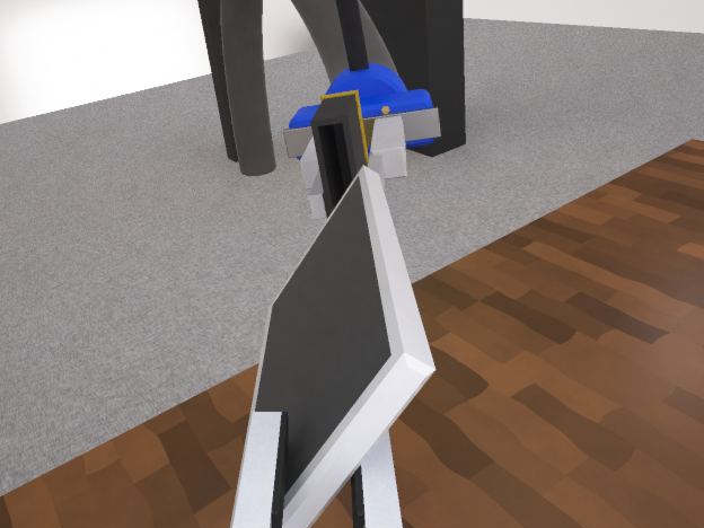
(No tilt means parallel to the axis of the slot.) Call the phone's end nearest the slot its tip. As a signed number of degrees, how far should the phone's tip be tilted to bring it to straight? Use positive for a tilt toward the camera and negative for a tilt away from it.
+3°
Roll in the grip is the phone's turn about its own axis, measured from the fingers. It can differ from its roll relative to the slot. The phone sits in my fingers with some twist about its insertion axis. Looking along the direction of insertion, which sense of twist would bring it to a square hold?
Counterclockwise
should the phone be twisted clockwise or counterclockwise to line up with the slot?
counterclockwise
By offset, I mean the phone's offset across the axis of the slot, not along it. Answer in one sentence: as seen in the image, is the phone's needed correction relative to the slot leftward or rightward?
Its needed correction is rightward.
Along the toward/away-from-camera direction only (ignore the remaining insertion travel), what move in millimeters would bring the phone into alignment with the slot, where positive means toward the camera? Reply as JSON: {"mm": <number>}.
{"mm": 7.2}
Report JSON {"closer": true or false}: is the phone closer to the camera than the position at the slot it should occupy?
{"closer": false}
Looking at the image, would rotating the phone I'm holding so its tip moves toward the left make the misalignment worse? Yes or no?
Yes
